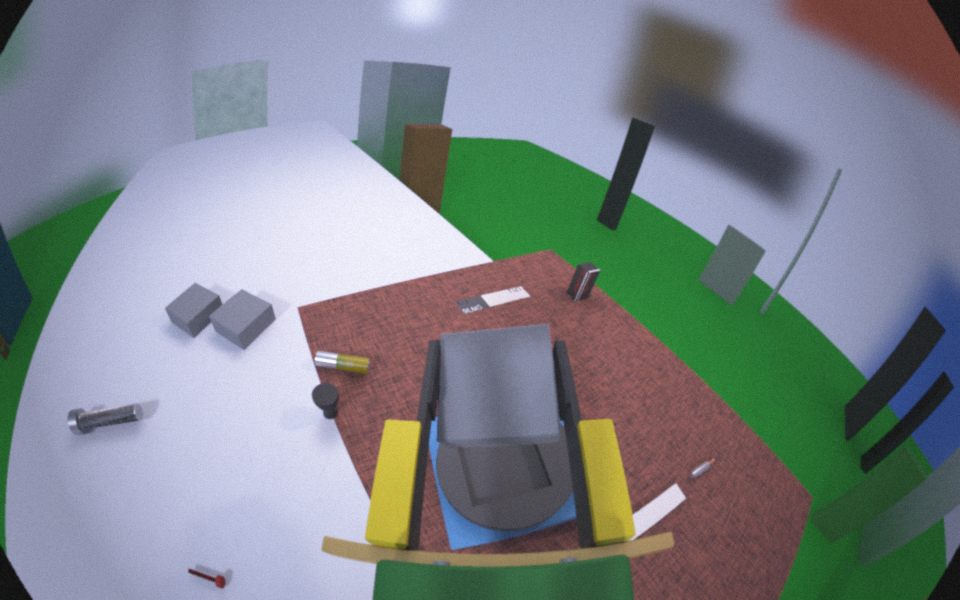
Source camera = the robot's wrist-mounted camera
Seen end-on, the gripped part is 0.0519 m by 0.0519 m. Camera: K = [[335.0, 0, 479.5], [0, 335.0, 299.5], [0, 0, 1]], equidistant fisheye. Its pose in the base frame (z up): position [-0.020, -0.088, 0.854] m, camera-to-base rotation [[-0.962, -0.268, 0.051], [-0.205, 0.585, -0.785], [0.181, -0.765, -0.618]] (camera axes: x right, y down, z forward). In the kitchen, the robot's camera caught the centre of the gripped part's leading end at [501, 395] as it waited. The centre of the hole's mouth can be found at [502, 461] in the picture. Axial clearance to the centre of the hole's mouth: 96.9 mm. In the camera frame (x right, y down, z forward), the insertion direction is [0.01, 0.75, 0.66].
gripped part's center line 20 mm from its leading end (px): [496, 382]
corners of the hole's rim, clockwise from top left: [454, 435], [527, 419], [552, 485], [472, 506]
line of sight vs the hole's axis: 21.0°
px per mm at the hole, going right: 1.4
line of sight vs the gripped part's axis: 17.3°
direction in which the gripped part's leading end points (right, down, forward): [0.18, 0.53, 0.83]
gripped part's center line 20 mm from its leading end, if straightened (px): [503, 371]
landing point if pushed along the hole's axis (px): [495, 462]

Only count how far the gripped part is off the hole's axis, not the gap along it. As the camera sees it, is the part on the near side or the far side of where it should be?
the near side

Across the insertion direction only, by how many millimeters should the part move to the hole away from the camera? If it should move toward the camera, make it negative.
+2.1 mm

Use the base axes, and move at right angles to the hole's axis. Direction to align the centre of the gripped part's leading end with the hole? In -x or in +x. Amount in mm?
-x, 4.6 mm

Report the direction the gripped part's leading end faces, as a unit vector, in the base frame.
[-0.27, -0.38, -0.88]

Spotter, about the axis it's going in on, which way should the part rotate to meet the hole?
Counterclockwise

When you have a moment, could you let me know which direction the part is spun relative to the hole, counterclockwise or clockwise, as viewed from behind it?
Clockwise

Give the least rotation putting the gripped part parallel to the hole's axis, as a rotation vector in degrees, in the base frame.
[17, -7, -2]

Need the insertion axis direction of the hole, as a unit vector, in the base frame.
[-0.17, -0.08, -0.98]

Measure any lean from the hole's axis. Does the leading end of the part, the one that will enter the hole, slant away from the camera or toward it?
away

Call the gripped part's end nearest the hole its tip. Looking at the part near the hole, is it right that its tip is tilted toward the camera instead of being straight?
No
